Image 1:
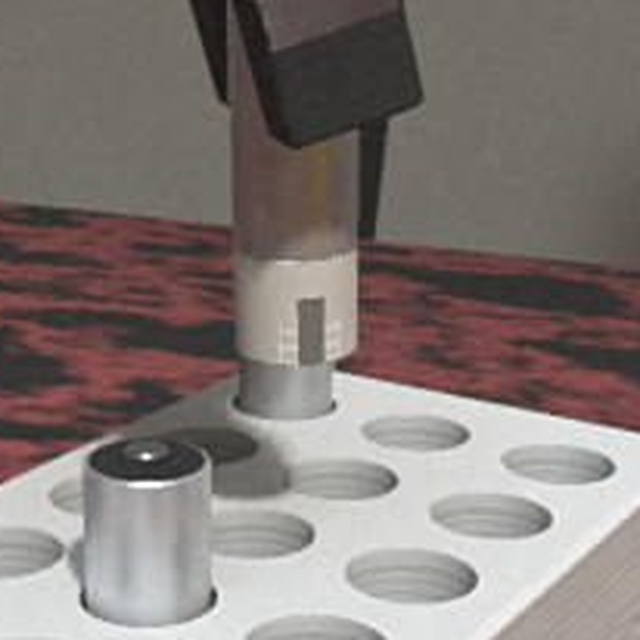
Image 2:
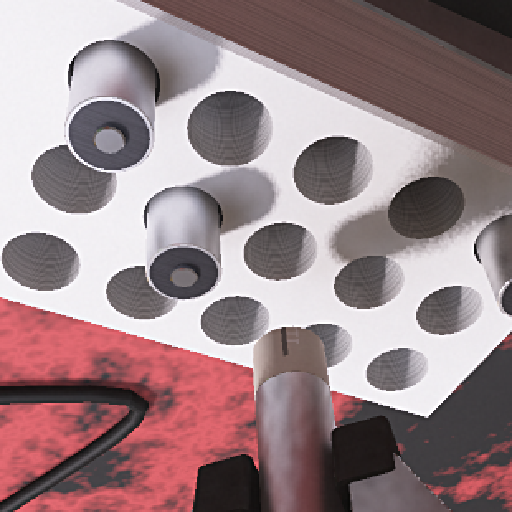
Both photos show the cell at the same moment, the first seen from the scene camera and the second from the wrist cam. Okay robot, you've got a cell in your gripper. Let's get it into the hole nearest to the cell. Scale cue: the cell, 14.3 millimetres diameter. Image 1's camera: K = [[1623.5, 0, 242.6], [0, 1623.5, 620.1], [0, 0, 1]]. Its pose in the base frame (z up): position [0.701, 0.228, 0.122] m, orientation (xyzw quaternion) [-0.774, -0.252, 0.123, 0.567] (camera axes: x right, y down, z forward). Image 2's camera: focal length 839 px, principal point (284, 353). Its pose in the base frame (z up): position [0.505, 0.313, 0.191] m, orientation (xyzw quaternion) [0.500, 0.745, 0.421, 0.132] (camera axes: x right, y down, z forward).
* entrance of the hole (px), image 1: (252, 532)
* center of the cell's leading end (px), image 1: (296, 347)
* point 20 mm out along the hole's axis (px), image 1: (255, 379)
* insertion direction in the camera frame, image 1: [-0.01, 0.89, 0.45]
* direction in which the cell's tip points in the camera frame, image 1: [0.02, 0.88, 0.47]
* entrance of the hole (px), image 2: (280, 252)
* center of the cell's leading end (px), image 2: (288, 351)
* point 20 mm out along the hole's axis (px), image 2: (289, 318)
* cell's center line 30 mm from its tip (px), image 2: (300, 474)
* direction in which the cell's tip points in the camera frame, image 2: [-0.07, -0.71, 0.71]
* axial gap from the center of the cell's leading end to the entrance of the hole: 24.3 mm
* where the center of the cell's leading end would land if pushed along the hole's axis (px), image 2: (277, 269)
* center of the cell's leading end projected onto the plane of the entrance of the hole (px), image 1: (290, 536)
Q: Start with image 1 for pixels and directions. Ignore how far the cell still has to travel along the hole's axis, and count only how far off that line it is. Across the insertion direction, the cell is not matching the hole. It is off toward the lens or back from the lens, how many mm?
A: Toward the lens, 1.0 mm.
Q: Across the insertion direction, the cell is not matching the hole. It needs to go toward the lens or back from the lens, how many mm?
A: Back from the lens, 1.0 mm.
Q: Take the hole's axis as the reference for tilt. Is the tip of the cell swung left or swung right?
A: It's swung right.
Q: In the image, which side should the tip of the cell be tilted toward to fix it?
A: Left
